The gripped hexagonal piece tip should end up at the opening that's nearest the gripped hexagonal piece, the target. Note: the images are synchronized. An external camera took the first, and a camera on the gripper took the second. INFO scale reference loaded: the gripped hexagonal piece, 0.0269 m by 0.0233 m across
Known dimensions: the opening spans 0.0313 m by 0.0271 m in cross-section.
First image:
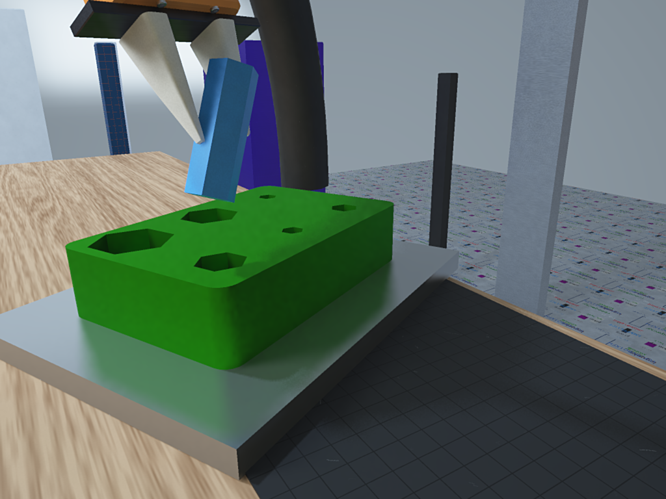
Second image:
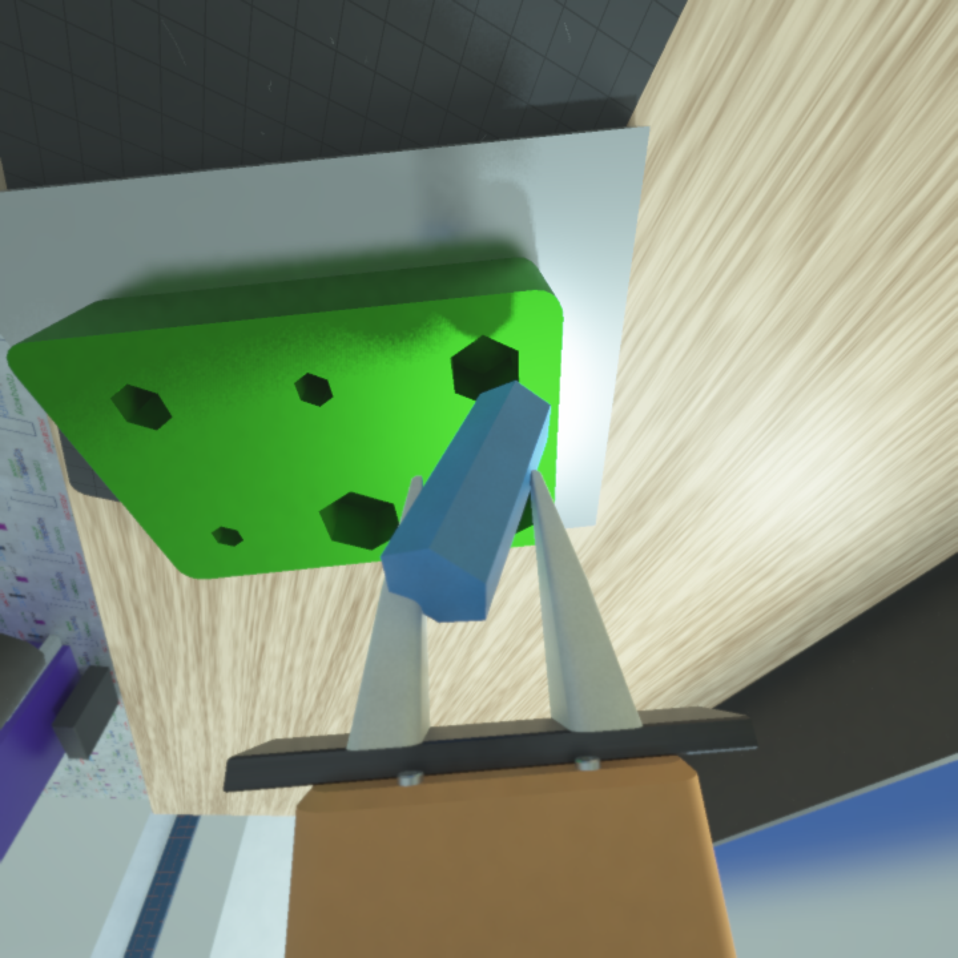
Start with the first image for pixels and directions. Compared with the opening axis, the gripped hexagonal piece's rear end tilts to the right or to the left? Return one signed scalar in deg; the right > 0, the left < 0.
15

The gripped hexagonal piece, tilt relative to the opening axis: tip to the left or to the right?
Left

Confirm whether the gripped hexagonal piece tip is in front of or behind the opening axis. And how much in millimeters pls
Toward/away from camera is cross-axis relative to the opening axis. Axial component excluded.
In front, 6.2 mm

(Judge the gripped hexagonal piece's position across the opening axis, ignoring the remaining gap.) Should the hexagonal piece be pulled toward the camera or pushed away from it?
pushed

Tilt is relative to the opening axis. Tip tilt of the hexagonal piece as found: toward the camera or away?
As found, the tip is tilted 15° toward the camera.

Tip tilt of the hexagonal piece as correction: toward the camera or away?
As correction, the tip should be tilted 15° away from the camera.

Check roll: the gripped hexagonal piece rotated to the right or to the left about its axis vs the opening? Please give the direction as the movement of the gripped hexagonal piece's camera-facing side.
Left

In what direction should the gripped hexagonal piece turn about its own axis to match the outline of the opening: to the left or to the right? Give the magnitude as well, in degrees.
Right, 4°
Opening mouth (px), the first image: [220, 261]
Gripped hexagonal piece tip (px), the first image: [209, 197]
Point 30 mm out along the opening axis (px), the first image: [216, 210]
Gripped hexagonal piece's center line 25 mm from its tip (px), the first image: [218, 151]
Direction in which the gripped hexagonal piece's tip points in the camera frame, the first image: [-0.19, 0.98, 0.02]
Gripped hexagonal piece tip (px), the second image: [514, 417]
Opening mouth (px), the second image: [485, 372]
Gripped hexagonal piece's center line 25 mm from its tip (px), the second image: [493, 462]
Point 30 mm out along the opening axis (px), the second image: [492, 411]
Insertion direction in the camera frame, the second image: [-0.07, -0.64, 0.77]
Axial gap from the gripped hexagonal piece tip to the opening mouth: 38.9 mm
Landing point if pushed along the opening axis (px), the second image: [501, 365]
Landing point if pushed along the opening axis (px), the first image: [216, 265]

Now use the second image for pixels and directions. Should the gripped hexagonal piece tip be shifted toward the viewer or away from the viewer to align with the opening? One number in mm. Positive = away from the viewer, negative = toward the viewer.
1.5

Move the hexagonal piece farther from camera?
Yes

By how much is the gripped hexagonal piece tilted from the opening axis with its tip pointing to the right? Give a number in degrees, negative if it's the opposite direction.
21

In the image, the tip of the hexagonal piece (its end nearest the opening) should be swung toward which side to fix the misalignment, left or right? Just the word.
left
